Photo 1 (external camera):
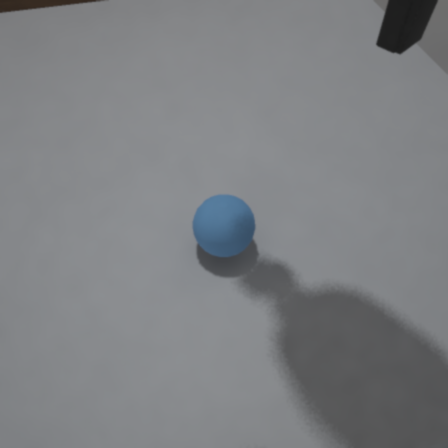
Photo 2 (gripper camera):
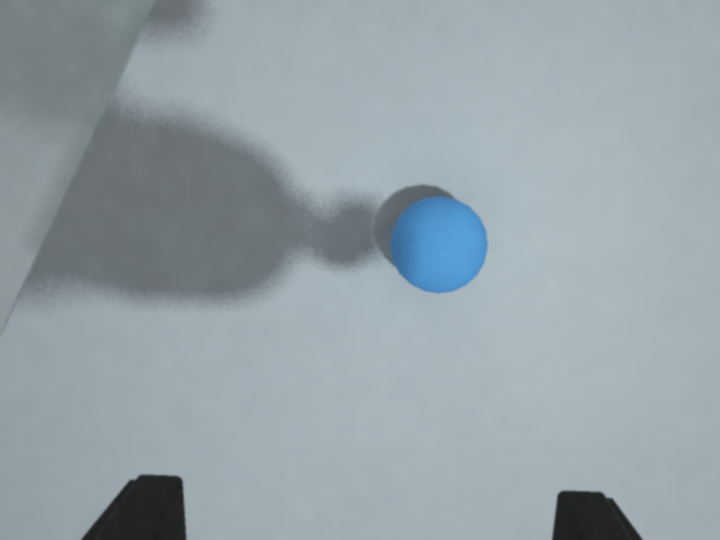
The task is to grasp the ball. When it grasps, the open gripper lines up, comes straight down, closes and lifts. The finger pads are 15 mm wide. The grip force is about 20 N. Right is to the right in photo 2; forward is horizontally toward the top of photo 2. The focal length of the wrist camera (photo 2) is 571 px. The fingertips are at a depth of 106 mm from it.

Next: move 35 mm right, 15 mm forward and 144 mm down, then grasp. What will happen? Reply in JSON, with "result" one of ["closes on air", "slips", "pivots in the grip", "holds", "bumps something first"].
{"result": "holds"}
